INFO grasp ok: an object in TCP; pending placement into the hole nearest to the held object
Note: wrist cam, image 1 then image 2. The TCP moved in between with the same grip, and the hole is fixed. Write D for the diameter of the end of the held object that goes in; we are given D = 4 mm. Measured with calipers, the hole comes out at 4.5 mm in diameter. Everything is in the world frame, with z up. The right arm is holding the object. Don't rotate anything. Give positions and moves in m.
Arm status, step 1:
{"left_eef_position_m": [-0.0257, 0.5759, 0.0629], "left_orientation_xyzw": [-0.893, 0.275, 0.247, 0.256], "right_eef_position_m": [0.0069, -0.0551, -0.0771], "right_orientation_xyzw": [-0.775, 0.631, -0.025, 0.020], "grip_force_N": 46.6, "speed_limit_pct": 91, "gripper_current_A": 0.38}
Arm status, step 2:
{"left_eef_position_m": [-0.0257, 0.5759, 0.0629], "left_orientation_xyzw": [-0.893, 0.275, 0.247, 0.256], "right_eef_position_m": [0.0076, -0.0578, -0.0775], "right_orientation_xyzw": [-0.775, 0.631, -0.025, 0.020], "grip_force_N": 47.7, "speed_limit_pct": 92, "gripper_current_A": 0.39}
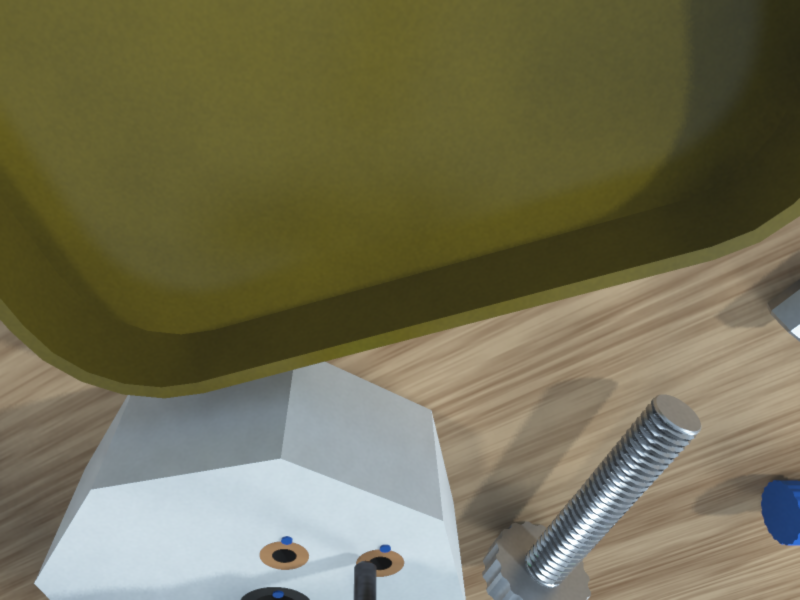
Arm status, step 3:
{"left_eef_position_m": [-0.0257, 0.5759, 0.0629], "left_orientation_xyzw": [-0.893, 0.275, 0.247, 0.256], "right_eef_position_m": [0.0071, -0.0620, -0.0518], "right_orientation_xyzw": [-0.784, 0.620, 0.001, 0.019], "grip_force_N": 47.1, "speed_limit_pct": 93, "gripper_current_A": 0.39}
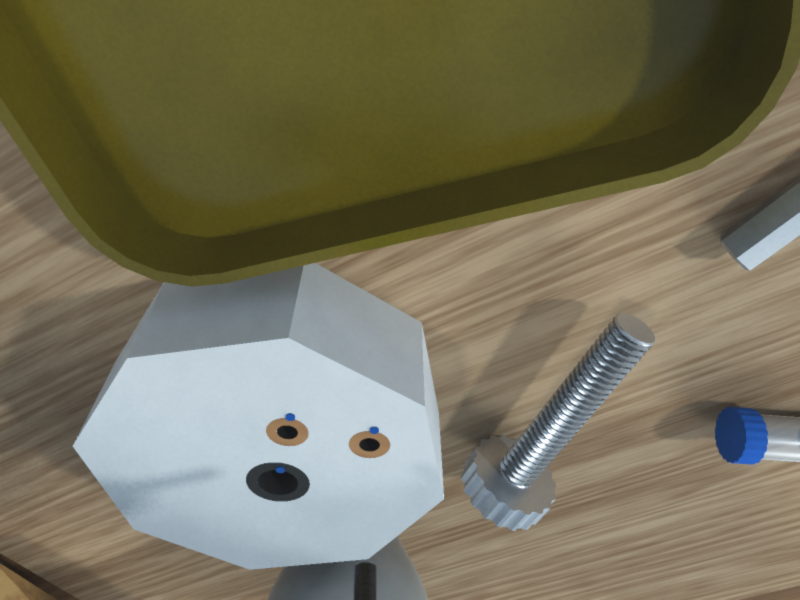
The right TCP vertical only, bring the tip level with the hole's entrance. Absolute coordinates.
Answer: [0.0071, -0.0620, -0.0794]
